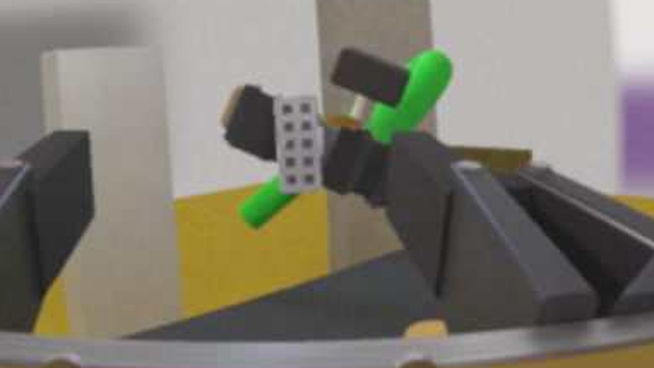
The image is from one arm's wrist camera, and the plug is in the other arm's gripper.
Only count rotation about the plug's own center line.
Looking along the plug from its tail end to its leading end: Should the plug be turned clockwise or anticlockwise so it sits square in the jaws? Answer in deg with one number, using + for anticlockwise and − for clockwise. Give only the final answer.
25.9
